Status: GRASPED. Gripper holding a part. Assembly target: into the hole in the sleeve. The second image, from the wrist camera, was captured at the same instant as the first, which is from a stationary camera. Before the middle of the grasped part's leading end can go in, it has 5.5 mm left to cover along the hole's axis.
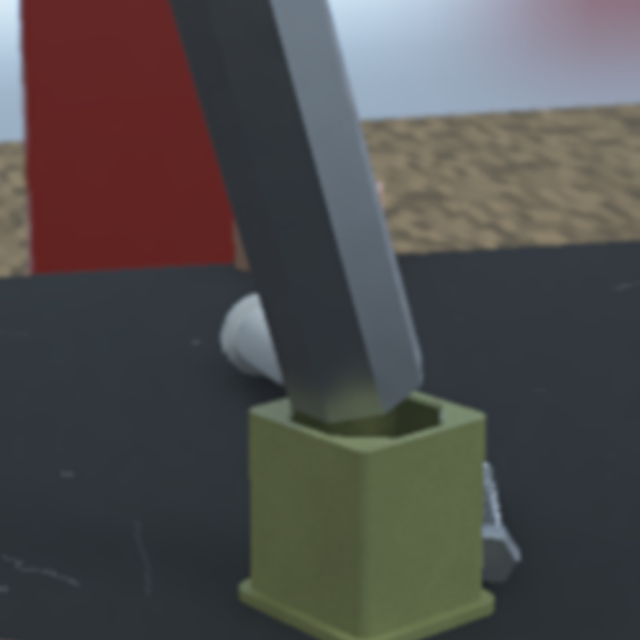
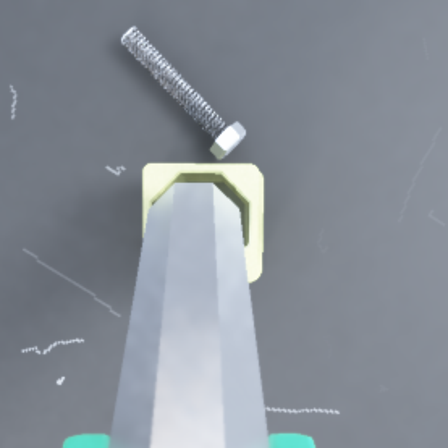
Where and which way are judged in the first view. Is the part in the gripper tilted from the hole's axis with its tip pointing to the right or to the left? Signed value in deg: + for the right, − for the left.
+12.8
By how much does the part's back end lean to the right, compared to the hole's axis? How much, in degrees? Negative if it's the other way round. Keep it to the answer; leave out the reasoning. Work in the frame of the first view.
-12.8
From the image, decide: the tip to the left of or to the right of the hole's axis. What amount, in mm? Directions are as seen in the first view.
Left, 2 mm
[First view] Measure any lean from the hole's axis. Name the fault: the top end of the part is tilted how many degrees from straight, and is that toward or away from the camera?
17.1 degrees toward the camera
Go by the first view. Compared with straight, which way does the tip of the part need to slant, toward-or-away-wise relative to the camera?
Toward the camera
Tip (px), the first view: (355, 380)
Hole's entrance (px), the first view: (365, 412)
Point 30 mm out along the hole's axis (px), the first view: (366, 238)
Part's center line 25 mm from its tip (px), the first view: (320, 256)
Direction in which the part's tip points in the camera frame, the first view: [0.35, 0.82, 0.45]
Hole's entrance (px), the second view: (200, 223)
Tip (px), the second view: (194, 227)
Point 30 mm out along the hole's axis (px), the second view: (192, 220)
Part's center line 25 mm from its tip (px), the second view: (193, 269)
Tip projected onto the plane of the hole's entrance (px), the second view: (195, 227)
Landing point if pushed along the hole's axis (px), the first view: (355, 412)
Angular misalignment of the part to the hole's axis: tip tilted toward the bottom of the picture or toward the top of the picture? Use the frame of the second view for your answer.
Up
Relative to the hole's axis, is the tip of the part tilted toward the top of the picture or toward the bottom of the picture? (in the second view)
Up
